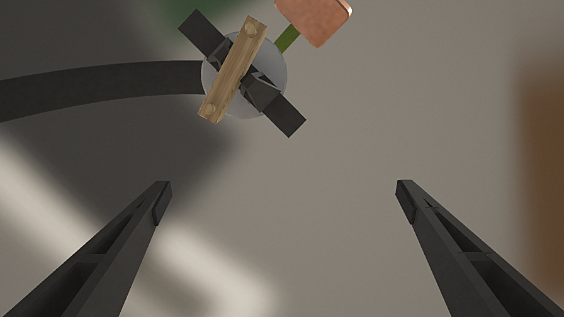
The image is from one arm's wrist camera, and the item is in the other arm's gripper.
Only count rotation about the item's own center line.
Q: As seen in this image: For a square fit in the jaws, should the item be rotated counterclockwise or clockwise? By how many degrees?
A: Clockwise, 16°
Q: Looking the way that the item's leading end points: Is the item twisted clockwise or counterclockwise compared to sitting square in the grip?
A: Clockwise
